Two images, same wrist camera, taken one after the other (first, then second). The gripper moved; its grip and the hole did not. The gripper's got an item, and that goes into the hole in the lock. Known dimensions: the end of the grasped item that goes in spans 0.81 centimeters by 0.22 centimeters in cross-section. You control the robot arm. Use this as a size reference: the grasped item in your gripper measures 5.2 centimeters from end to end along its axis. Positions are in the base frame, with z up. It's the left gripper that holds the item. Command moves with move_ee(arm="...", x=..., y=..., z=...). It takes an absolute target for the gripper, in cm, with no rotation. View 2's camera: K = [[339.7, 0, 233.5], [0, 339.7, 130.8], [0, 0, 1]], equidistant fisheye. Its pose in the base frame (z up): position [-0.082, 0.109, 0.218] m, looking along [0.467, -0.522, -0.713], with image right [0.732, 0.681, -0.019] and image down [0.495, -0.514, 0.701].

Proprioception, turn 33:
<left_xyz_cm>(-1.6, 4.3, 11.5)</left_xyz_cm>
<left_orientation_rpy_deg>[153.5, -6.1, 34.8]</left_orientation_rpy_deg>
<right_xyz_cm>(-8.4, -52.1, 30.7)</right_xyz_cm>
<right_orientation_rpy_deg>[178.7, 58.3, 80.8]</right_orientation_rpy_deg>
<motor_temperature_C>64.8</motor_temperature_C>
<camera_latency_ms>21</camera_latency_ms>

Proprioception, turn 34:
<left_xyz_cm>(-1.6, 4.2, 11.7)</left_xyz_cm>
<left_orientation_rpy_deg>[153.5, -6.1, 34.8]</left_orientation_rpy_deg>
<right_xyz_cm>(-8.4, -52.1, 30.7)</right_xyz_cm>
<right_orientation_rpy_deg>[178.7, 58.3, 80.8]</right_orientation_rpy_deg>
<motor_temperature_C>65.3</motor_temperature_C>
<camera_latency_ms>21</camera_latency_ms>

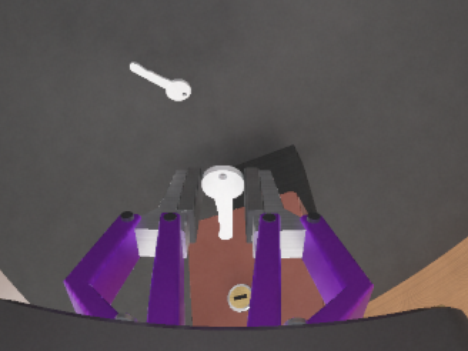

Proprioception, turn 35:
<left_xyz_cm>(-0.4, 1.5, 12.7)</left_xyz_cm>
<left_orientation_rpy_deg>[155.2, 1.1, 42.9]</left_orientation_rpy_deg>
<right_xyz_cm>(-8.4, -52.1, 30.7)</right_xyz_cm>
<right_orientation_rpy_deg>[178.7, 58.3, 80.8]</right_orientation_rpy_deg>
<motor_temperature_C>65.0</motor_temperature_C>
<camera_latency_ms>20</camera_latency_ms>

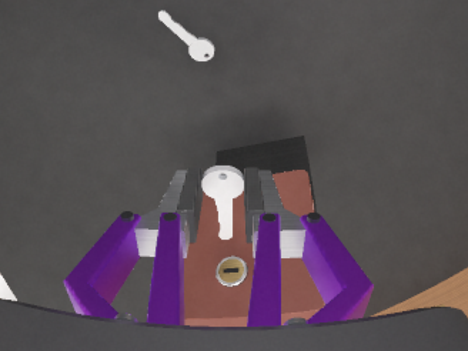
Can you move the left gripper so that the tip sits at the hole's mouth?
move_ee(arm="left", x=0.6, y=1.0, z=14.1)
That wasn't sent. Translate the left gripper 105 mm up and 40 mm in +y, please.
move_ee(arm="left", x=-0.4, y=5.5, z=23.2)
